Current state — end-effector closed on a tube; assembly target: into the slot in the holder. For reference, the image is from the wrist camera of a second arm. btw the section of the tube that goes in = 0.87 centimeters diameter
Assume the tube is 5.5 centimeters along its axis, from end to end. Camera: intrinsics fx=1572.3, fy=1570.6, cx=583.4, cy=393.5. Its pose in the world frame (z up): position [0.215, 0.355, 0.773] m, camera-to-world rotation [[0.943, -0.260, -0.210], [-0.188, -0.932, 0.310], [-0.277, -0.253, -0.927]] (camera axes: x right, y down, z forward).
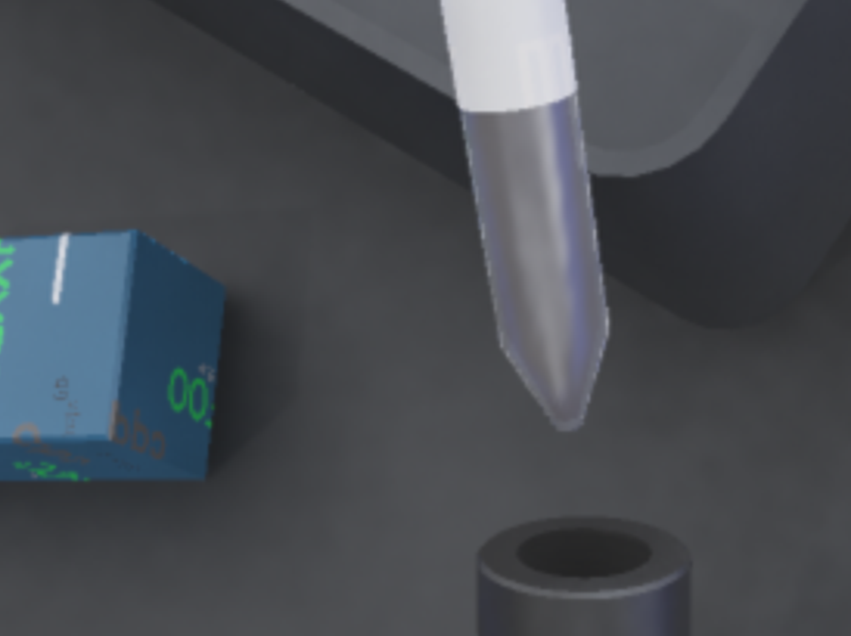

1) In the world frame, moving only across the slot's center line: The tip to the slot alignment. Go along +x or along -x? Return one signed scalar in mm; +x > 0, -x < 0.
1.2
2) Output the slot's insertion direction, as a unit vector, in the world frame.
[-0.31, -0.81, -0.49]
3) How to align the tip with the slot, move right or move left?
right
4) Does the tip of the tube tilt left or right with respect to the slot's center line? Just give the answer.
right
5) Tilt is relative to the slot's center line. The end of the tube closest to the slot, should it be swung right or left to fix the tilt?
It should be swung left.
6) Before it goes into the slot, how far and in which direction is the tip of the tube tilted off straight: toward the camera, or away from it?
8° away from the camera
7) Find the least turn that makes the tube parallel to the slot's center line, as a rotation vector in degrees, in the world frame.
[-8, 6, -4]
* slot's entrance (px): (584,551)
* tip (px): (568,425)
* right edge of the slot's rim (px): (651,551)
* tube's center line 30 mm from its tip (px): (511,58)
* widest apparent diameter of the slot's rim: 135 px
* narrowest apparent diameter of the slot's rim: 50 px
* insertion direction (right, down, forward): [0.00, 0.96, 0.27]
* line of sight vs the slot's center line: 69°
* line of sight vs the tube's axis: 66°
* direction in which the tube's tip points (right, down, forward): [0.14, 0.91, 0.40]
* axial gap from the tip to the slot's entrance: 10.9 mm
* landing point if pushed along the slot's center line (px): (568,551)
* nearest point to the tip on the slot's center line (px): (584,425)
